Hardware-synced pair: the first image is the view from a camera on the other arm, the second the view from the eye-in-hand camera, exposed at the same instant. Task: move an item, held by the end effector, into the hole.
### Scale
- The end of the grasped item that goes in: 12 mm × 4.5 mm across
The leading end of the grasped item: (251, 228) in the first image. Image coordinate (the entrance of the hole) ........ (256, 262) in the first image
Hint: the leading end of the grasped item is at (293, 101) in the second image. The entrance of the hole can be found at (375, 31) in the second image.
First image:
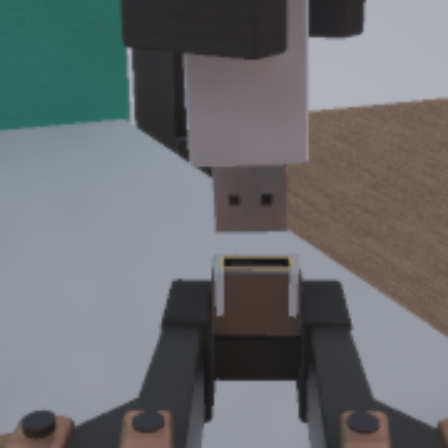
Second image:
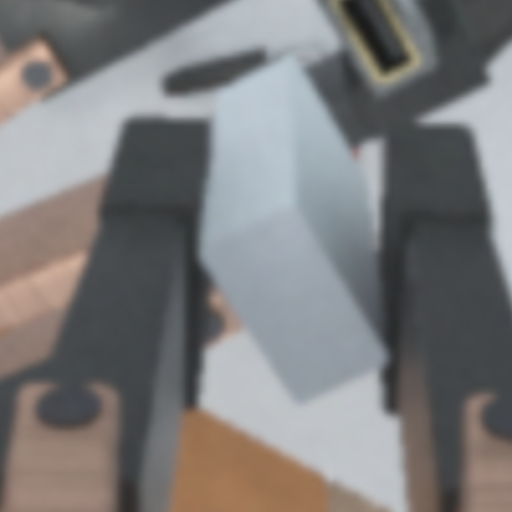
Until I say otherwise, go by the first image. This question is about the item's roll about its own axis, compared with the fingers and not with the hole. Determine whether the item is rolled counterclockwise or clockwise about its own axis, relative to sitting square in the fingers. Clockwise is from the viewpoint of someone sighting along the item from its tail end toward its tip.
counterclockwise
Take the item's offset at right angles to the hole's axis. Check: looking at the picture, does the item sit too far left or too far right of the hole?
Too far left
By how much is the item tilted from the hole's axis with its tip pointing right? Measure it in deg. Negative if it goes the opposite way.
2
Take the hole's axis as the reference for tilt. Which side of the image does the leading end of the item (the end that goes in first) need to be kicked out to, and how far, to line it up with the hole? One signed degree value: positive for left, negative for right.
2°
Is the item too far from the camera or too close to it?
Too close to the camera, by 11.3 mm.
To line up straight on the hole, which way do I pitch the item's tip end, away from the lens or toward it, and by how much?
Away from the lens, 2°
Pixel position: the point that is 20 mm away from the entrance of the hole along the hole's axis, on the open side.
(257, 159)
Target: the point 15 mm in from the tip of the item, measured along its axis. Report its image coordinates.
(249, 140)
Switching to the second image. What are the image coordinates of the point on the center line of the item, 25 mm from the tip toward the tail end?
(294, 187)
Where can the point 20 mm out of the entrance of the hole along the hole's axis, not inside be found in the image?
(382, 94)
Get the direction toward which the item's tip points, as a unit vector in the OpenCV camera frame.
[0.01, -0.33, 0.95]
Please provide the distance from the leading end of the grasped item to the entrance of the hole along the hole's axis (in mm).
11.3
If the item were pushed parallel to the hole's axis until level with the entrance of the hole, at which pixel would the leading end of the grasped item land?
(294, 66)
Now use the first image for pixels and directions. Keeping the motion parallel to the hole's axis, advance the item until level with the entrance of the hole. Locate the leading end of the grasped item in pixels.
(251, 289)
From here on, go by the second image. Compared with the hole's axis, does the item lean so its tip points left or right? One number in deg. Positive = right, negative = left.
-1
